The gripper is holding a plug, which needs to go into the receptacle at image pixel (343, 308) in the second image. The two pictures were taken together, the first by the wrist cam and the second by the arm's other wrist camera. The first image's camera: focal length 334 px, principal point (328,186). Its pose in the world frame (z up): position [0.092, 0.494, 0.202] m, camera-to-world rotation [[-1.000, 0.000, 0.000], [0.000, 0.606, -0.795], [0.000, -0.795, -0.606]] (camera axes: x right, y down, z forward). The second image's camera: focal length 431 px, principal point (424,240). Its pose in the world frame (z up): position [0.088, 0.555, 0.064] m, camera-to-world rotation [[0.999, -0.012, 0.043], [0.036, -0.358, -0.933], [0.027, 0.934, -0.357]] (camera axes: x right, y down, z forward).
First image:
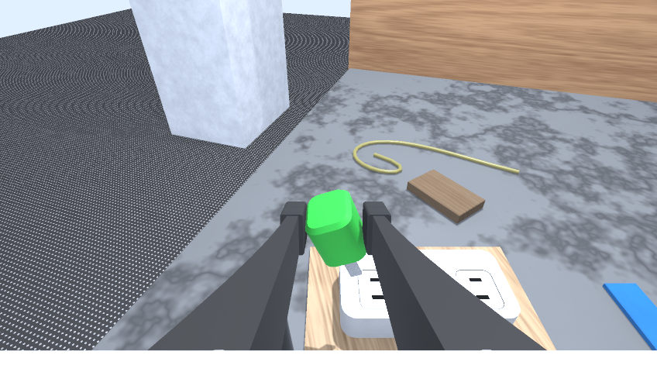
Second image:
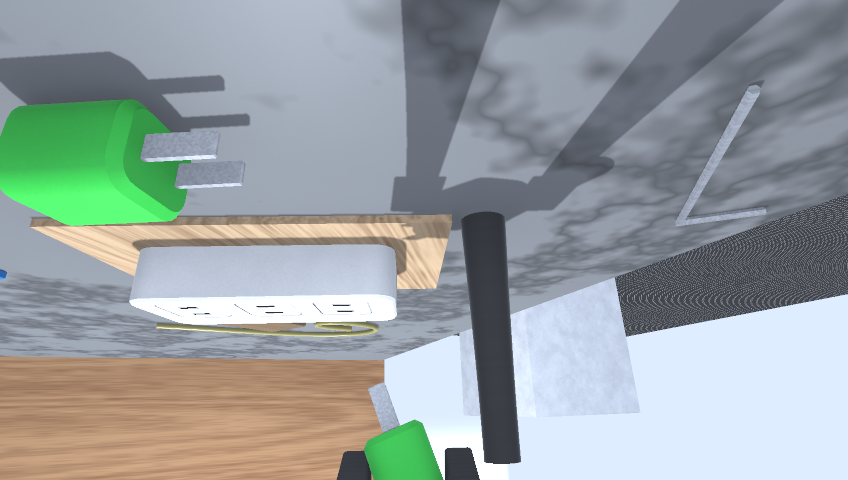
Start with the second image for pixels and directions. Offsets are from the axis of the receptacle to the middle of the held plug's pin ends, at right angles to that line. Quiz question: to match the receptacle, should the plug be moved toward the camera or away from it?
Away from it
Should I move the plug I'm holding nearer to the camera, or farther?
I should move it farther.
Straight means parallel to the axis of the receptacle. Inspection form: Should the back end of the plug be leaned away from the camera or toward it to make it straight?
The back end should be leaned 4° away from the camera.
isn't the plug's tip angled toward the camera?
no
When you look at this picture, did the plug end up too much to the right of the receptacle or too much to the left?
right
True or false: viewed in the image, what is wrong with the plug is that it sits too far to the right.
True
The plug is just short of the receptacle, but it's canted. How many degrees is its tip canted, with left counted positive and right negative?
+20°
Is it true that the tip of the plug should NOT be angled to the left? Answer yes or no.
yes
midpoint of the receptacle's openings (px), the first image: (377,288)
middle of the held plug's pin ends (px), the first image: (355,265)
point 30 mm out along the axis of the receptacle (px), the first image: (381,256)
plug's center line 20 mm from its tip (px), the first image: (343,242)
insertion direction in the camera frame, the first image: [0.00, 0.80, 0.61]
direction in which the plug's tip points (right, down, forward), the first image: [0.35, 0.73, 0.59]
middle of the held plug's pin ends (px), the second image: (376,386)
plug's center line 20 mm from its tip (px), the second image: (394,437)
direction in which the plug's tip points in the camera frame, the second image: [-0.38, -0.86, 0.34]
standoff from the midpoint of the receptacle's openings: 33.3 mm
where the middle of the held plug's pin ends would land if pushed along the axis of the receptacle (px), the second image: (377,302)
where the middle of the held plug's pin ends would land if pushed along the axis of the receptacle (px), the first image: (353,301)
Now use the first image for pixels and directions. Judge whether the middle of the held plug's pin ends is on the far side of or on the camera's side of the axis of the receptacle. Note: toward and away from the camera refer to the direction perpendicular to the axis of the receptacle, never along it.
camera's side
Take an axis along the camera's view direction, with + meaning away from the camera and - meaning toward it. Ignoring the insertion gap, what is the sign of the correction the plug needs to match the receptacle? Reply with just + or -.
+
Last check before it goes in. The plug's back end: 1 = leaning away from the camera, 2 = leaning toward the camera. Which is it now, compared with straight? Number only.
2
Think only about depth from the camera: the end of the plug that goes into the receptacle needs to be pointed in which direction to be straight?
Toward the camera
